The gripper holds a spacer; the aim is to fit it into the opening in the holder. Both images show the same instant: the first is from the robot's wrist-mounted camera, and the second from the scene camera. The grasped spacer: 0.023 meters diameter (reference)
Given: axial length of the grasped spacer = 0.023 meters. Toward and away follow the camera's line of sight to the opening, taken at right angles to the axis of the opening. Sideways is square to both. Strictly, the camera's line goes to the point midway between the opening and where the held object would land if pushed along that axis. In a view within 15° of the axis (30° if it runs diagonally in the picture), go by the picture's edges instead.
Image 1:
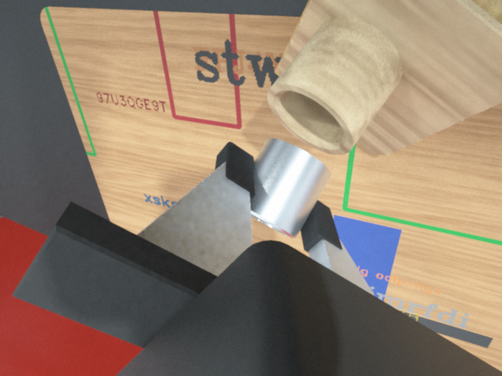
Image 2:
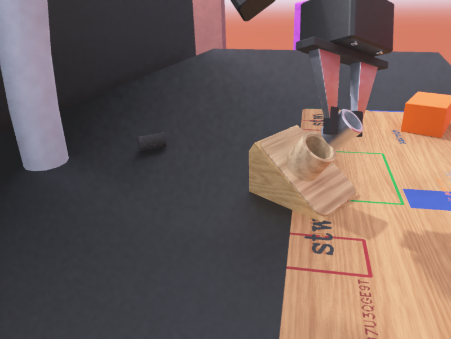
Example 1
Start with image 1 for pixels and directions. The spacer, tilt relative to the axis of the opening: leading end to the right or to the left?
Left

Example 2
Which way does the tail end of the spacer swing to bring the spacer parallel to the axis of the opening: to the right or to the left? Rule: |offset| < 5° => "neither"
Left

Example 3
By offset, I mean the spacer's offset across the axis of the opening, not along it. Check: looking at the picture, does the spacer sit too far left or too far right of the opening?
Too far right

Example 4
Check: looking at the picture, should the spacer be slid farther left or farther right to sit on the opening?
Farther left

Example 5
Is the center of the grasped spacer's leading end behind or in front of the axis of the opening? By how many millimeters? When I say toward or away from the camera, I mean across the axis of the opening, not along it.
Behind, 1.9 mm

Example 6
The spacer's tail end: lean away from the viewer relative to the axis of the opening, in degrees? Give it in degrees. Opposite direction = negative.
6.9
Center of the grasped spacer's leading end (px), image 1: (298, 158)
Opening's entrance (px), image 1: (308, 121)
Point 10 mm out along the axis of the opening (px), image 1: (290, 145)
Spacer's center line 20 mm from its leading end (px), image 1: (266, 213)
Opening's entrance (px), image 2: (319, 146)
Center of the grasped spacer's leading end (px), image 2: (331, 137)
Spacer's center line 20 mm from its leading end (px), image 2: (349, 122)
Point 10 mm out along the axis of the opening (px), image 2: (326, 138)
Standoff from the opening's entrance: 10.9 mm
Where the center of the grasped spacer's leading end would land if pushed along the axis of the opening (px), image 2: (324, 146)
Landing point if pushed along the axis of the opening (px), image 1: (317, 132)
